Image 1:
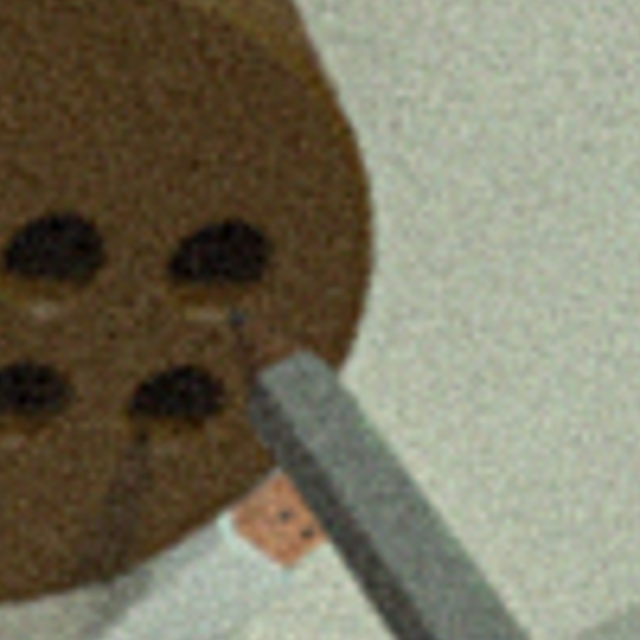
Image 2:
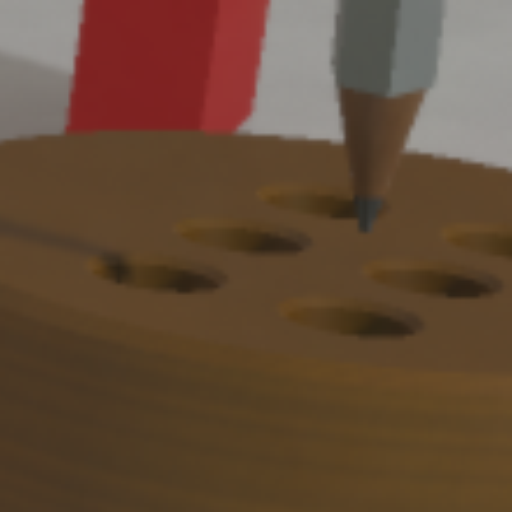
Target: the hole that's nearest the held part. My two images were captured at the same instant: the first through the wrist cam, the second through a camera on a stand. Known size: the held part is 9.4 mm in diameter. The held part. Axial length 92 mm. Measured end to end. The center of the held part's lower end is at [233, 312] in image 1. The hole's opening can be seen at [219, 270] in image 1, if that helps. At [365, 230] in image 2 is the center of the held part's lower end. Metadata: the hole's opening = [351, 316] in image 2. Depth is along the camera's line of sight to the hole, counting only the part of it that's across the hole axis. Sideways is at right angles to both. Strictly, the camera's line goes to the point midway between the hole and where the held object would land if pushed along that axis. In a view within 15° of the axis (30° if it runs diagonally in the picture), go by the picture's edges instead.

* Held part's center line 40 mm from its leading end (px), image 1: [404, 558]
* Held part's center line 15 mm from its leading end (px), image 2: [384, 63]
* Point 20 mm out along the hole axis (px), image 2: [389, 83]
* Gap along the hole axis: 7.5 mm
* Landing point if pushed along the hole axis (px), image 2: [350, 316]
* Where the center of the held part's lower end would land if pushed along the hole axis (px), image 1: [219, 271]
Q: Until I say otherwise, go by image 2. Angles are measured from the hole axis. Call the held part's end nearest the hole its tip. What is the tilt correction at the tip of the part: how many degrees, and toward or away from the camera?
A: 11° toward the camera
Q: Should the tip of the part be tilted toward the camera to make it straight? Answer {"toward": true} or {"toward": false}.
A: {"toward": true}
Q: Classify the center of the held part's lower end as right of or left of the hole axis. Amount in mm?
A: 0.0 mm
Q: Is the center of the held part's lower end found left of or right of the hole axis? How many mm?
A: 0.0 mm
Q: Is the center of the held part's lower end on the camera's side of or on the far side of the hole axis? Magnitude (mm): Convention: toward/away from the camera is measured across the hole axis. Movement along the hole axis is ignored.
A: 0.0 mm
